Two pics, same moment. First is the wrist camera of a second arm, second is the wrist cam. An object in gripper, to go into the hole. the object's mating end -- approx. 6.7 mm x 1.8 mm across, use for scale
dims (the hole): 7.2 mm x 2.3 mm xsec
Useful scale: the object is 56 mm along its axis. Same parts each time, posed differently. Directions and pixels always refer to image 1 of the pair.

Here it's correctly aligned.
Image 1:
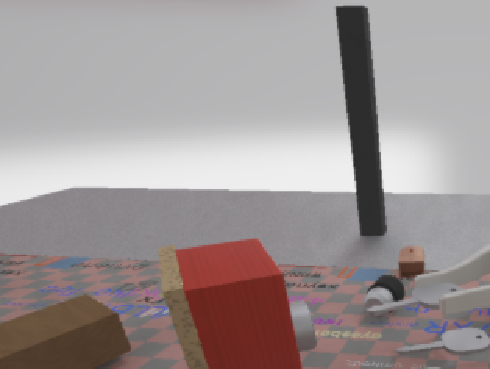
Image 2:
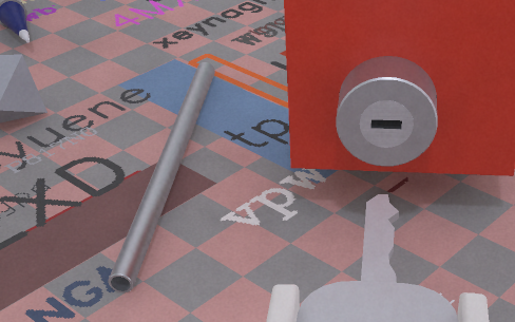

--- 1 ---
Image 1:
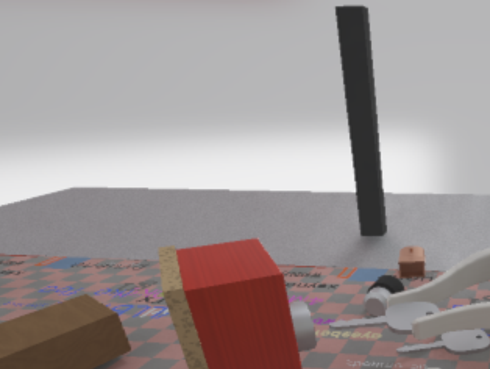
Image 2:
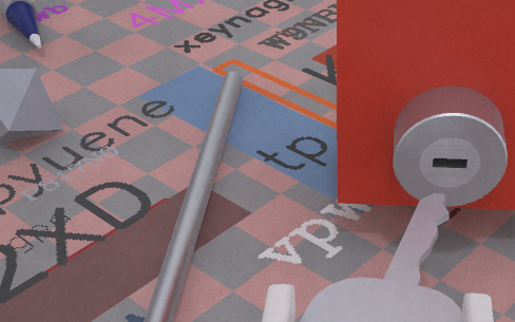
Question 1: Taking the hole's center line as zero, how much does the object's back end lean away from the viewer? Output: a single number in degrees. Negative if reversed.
-14
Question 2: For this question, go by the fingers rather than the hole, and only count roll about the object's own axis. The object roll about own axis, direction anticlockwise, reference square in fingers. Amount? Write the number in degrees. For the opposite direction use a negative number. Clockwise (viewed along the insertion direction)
5
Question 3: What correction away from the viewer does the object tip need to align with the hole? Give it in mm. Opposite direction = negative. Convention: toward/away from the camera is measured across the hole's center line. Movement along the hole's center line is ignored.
1.0
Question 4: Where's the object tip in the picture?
(329, 325)

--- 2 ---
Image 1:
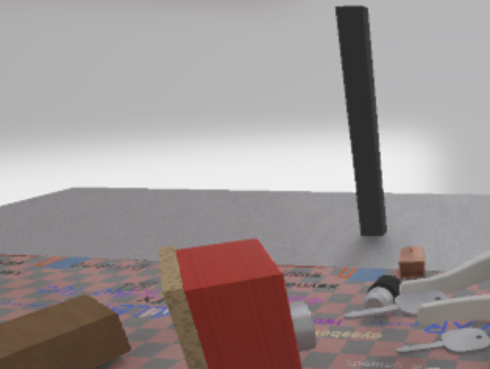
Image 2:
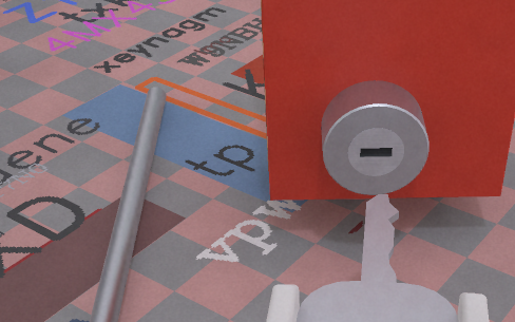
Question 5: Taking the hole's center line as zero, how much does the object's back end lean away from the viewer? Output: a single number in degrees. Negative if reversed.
-6
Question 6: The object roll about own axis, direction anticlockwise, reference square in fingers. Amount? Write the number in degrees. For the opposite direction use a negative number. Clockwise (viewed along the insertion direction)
0
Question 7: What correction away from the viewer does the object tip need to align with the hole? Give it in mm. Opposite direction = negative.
0.0
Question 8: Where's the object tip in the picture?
(343, 316)
